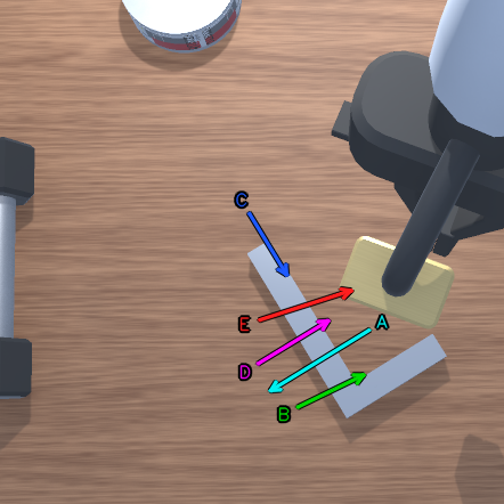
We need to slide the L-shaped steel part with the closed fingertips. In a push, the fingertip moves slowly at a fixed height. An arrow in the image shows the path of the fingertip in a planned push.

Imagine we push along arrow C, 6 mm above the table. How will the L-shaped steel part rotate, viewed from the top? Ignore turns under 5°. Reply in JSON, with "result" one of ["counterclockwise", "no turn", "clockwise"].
{"result": "no turn"}
